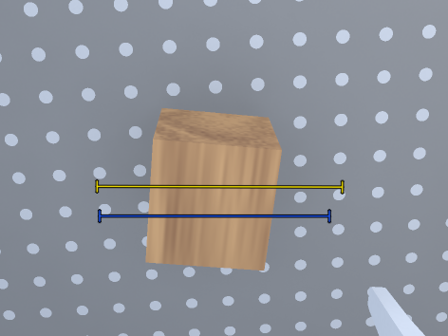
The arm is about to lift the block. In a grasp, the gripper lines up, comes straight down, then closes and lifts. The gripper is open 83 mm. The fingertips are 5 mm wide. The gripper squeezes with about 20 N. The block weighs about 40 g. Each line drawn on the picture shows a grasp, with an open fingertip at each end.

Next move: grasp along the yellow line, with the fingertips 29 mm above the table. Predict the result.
It's held firmly, and lifts cleanly.
